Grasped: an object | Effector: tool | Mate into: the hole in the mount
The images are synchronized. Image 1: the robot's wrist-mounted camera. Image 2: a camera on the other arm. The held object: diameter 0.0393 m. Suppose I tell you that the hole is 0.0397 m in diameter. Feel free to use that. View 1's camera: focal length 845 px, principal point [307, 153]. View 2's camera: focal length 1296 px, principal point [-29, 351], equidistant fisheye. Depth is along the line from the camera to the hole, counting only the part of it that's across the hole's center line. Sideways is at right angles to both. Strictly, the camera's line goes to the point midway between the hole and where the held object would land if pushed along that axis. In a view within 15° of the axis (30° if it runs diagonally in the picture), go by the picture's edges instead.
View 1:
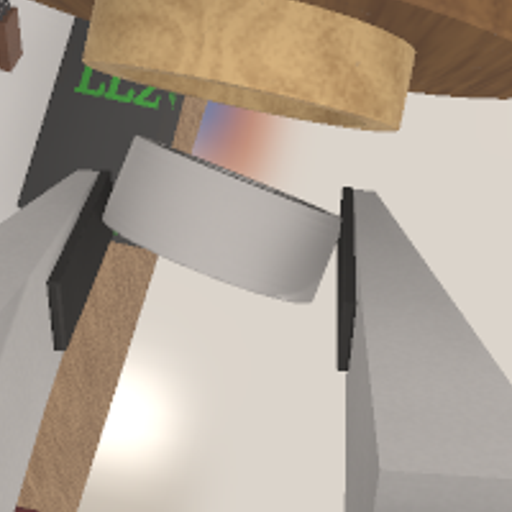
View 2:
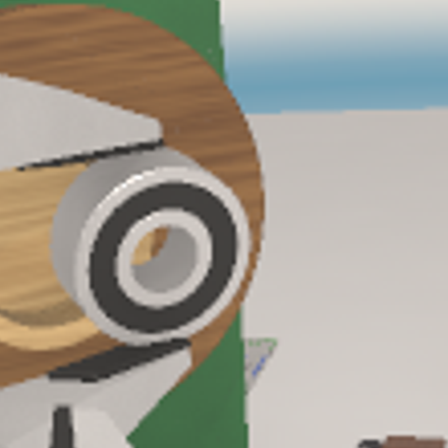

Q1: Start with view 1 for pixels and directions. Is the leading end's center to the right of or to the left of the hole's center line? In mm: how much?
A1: 3 mm right
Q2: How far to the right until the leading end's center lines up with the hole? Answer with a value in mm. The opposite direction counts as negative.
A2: -3
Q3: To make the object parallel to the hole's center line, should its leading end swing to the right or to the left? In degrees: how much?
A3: 10° left
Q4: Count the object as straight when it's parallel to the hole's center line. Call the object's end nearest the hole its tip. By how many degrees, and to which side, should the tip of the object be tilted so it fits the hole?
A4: 10° to the left
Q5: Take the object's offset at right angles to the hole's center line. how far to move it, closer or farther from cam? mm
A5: closer, 16 mm
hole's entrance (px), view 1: [242, 99]
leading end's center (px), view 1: [241, 177]
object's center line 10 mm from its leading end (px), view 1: [220, 230]
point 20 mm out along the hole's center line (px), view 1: [216, 224]
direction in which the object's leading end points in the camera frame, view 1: [0.38, -0.93, 0.03]
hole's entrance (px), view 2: [49, 240]
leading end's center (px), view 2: [136, 233]
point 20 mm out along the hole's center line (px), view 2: [80, 257]
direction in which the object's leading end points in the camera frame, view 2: [-0.27, -0.43, 0.86]
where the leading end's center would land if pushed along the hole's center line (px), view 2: [115, 223]
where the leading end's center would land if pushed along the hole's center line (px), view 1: [256, 108]
